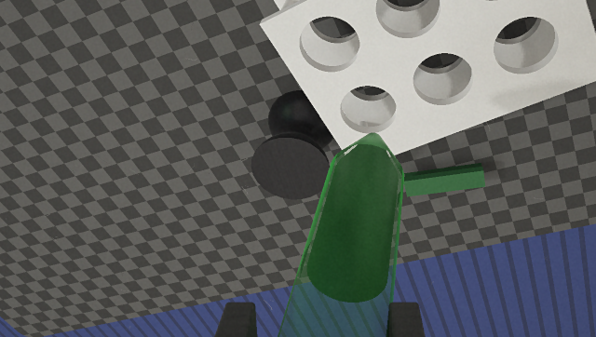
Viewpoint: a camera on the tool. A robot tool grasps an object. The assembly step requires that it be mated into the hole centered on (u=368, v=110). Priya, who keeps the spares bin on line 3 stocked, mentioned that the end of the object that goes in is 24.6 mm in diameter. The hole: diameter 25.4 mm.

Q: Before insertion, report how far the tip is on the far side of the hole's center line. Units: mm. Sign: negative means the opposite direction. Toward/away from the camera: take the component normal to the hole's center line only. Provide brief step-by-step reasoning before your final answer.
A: Tip at (373, 139), hole at (368, 110)
Gap along the axis ≈ 44.1 mm
Pushed straight in, it lands at (376, 80)
Its miss has a component of 30.9 px closer to the camera
Scale that way ≈ 1.95 px/mm
Offset = 30.9 / 1.95 = 15.8 mm
Answer: -15.8
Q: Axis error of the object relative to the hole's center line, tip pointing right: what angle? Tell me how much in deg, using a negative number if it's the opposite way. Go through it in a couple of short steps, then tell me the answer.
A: Tip at (373, 139)
50 mm back along its center line: (354, 235)
If it were straight, that would be at (367, 243)
The difference has a component of 13.5 px left
At about 3.57 px/mm, that's 13.5 / 3.57 = 3.8 mm
Its tail end leans asin(3.8 / 50) = 4° that way, so its tip points right
Answer: 4
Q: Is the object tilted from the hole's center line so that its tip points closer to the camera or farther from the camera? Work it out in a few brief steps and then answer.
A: If it were straight, the object would be seen about 36° from end-on
It's seen about 33° from end-on
Its tail end leans 36 - 33 = 3° closer to the camera, so its tip points farther from the camera
Answer: Farther
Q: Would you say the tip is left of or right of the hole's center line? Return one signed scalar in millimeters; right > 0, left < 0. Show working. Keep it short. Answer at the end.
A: Tip at (373, 139), hole at (368, 110)
Gap along the axis ≈ 44.1 mm
Pushed straight in, it lands at (376, 80)
Its miss has a component of 6.5 px right
Scale that way ≈ 2.28 px/mm
Offset = 6.5 / 2.28 = 2.9 mm
Answer: 2.9
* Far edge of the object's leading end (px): (372, 147)
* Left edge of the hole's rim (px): (340, 108)
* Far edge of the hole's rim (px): (366, 133)
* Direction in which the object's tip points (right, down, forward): [0.15, -0.50, 0.85]
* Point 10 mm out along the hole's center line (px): (367, 122)
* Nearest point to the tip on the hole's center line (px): (363, 173)
